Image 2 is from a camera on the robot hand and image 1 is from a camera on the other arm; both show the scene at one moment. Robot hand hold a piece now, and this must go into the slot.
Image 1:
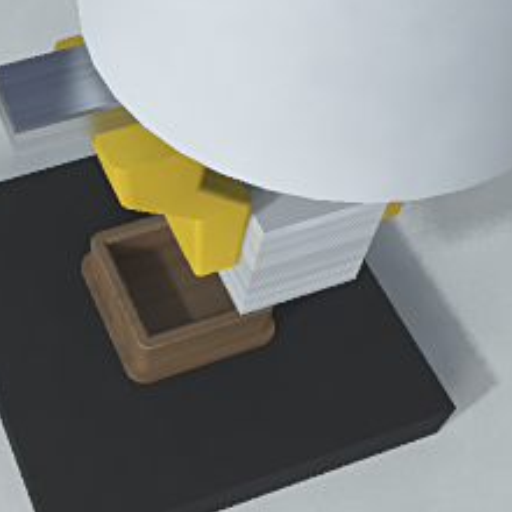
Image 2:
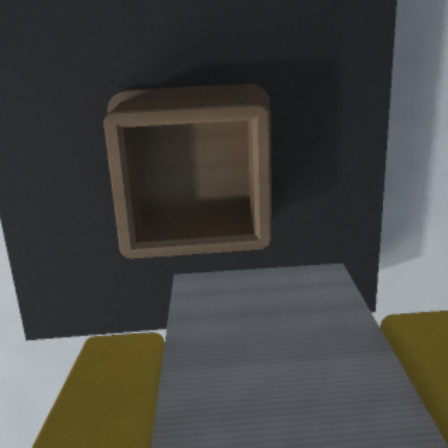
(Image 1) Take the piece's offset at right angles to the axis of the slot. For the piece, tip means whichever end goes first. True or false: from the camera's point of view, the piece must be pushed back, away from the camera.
True
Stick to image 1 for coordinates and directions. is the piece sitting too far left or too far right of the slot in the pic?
too far right
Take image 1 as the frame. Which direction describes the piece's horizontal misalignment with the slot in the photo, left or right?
Right
